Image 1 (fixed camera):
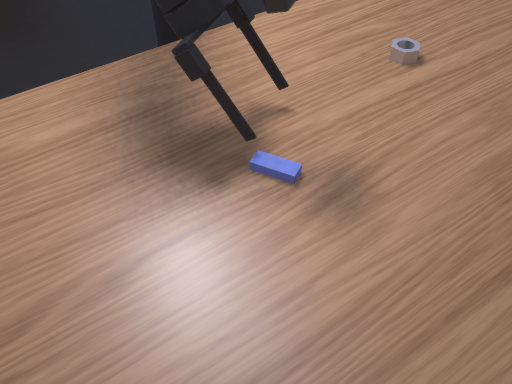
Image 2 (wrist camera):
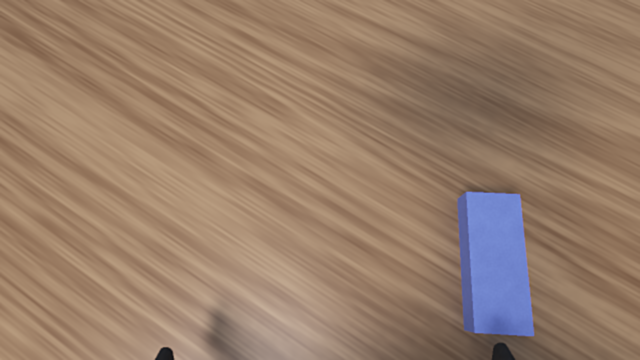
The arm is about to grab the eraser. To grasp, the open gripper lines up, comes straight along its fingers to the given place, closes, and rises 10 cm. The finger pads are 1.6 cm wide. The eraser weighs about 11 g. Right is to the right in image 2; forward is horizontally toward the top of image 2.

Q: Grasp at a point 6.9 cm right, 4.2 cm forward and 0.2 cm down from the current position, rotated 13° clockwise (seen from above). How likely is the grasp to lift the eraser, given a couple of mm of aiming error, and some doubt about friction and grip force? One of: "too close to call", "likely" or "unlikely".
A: unlikely
